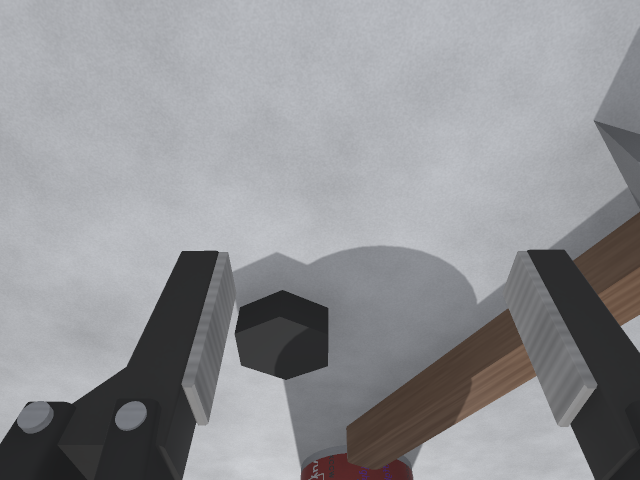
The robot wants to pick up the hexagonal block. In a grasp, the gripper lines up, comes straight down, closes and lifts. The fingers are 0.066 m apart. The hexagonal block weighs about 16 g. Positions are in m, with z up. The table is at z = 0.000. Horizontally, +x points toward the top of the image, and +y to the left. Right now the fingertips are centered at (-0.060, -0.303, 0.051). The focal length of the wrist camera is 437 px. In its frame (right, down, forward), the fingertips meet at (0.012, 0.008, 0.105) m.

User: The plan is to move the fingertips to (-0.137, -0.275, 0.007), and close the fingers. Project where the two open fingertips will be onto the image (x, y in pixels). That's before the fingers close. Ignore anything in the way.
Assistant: (206, 329) and (359, 329)

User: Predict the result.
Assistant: It's held firmly, and lifts cleanly.
